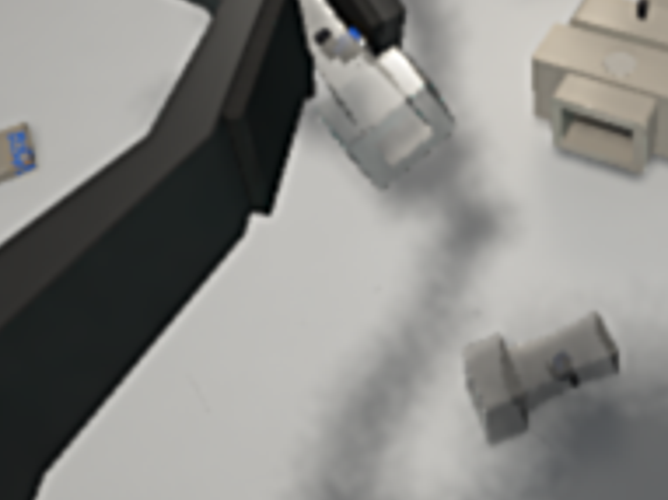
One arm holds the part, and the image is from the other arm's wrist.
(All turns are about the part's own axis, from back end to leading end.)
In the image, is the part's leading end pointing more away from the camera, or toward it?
toward
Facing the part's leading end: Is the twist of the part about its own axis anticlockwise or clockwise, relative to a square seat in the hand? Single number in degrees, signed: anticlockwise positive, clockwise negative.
14.4
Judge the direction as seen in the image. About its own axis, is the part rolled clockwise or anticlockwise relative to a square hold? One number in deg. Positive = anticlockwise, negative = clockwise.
14.4
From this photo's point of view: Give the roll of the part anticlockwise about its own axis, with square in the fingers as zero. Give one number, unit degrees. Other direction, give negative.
14.4
